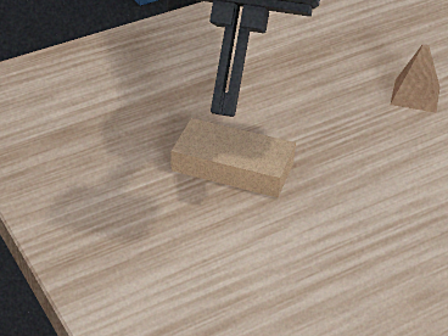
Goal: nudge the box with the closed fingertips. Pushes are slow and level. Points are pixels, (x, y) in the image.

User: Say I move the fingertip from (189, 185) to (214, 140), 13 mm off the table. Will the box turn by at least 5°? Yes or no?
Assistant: Yes
